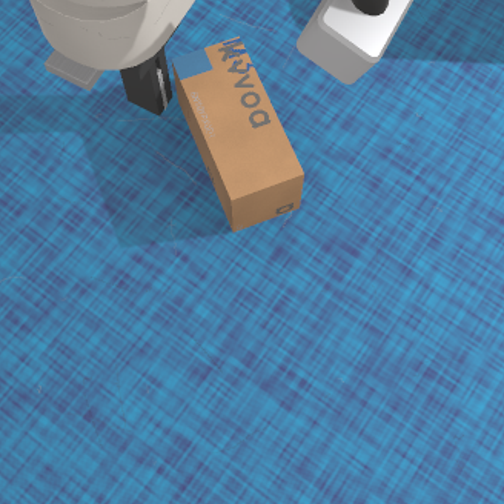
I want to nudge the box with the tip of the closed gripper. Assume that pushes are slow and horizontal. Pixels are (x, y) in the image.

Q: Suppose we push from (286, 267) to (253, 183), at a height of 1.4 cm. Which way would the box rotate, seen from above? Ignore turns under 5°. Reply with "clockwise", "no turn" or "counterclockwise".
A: no turn
